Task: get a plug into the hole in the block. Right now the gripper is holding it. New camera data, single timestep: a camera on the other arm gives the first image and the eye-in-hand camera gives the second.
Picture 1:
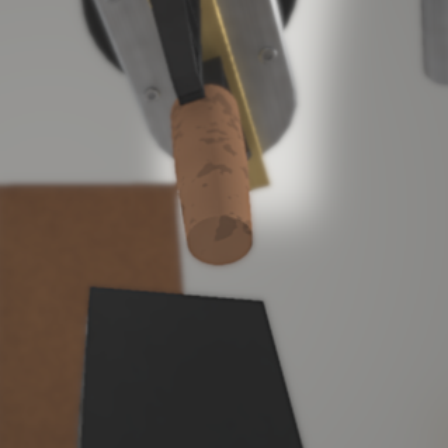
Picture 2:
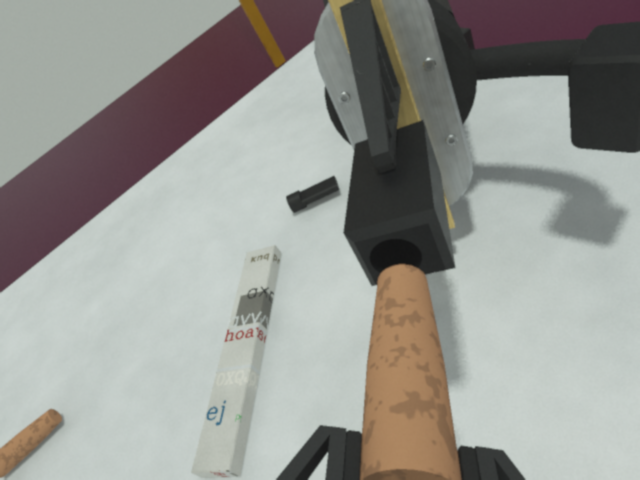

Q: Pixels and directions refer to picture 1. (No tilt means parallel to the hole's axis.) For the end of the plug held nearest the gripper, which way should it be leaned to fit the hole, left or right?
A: left
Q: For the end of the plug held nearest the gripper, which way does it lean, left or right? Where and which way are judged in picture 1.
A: right
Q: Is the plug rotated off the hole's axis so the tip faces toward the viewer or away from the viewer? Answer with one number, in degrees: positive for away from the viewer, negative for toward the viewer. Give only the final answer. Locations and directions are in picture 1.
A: 1
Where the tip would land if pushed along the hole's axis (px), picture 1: (239, 334)
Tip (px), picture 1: (219, 241)
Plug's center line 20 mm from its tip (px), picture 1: (211, 174)
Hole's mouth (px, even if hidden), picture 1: (158, 351)
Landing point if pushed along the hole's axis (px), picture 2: (400, 225)
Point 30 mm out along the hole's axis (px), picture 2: (396, 351)
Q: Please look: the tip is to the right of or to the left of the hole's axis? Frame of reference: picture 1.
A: Right
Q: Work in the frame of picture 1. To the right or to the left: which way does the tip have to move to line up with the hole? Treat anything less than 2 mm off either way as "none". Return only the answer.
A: Left
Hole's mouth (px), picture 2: (395, 258)
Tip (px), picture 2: (402, 283)
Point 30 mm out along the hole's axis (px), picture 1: (149, 224)
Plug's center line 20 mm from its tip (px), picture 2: (404, 357)
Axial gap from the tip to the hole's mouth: 20.2 mm
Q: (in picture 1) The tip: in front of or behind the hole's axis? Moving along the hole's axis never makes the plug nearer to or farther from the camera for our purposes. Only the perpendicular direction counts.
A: In front
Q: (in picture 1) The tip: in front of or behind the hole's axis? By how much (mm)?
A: In front, 2.0 mm
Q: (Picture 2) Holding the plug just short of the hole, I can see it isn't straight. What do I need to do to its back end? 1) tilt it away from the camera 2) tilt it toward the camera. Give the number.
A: 1
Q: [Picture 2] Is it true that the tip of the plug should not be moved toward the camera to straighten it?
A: No
